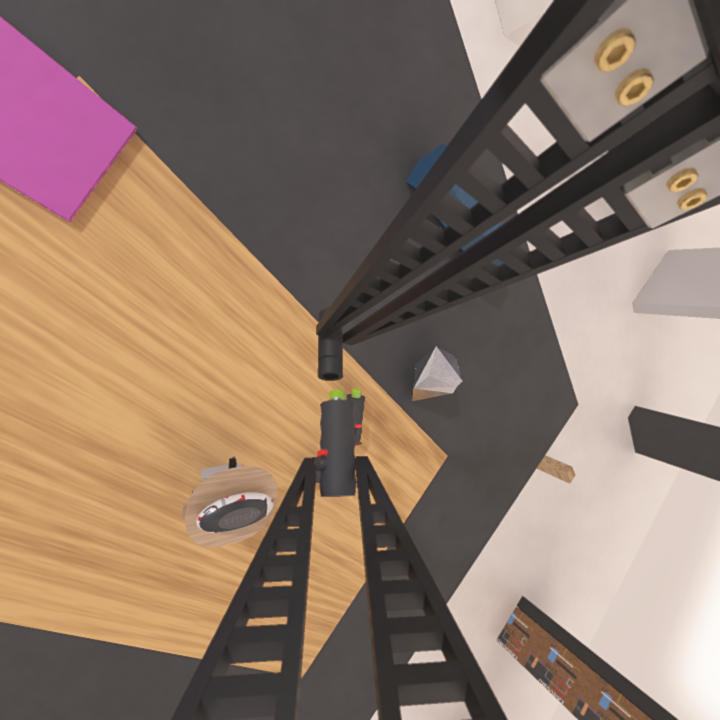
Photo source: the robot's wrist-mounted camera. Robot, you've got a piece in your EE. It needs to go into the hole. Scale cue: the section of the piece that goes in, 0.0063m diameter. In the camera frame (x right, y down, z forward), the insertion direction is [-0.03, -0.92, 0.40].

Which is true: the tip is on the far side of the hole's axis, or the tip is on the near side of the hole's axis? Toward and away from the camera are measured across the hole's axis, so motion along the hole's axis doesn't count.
Far side
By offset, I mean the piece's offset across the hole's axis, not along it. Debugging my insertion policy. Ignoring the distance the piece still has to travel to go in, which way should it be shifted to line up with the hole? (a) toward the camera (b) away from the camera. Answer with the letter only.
a
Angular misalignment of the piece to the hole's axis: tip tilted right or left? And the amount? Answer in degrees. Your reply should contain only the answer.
0°
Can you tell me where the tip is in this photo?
[337, 392]
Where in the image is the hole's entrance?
[330, 376]
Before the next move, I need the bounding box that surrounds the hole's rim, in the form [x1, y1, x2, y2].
[322, 373, 338, 379]
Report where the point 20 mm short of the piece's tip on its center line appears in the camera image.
[337, 443]
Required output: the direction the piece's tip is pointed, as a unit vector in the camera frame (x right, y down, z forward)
[-0.03, -0.92, 0.40]
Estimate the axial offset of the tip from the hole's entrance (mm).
5
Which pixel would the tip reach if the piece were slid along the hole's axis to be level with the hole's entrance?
[337, 379]
